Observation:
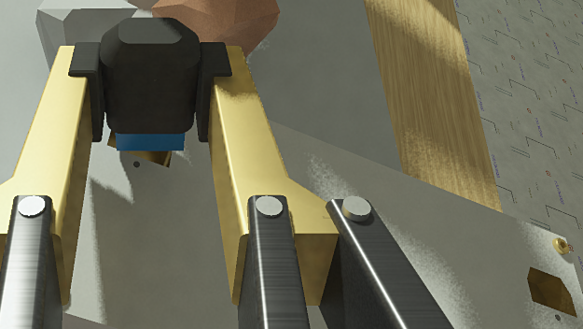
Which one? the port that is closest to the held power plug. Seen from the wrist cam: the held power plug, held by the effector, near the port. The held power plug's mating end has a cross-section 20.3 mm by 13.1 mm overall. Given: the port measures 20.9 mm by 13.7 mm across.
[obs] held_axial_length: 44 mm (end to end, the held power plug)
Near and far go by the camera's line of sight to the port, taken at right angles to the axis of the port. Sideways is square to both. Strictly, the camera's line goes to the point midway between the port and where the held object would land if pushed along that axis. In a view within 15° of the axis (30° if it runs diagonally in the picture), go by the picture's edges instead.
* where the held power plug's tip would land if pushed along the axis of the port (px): (145, 139)
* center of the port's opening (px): (142, 138)
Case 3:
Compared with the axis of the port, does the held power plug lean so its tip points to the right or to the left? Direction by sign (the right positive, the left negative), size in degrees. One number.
22
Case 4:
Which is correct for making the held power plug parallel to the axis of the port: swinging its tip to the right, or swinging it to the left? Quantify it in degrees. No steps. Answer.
left, 22°
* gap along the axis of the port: 3.8 mm
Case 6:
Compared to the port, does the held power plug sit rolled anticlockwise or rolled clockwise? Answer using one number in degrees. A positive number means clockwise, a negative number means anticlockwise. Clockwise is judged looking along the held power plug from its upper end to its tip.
-10
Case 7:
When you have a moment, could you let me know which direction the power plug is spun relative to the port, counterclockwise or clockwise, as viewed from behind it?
Counterclockwise
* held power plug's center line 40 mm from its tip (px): (150, 41)
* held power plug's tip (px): (150, 134)
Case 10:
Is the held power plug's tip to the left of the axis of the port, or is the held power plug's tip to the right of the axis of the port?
right
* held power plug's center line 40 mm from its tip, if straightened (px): (206, 62)
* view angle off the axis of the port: 34°
